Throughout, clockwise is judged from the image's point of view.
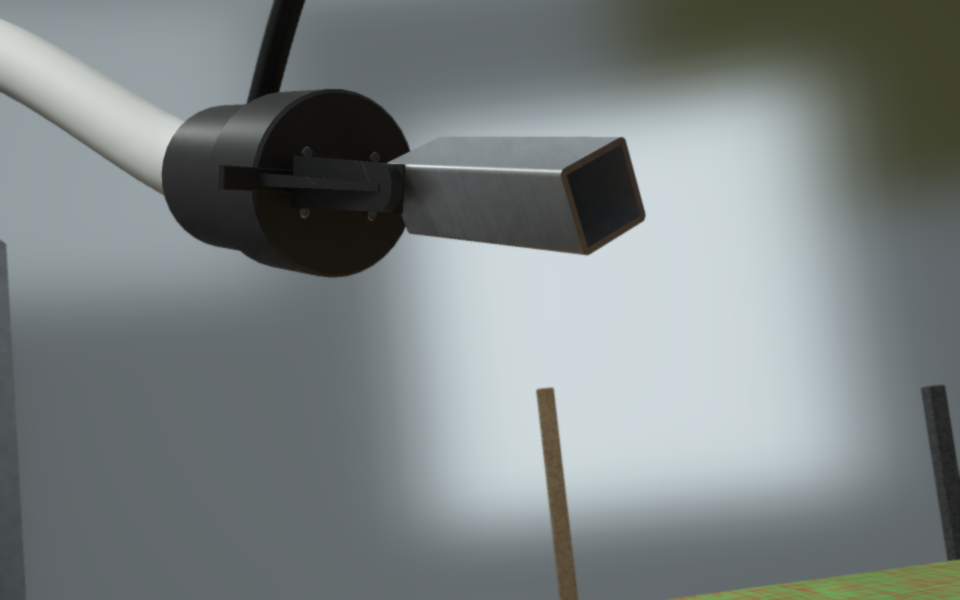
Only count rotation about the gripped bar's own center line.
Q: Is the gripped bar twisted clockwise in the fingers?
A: No
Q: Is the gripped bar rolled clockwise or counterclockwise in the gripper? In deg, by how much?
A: Counterclockwise, 26 deg
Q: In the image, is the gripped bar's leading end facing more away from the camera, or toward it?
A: Toward
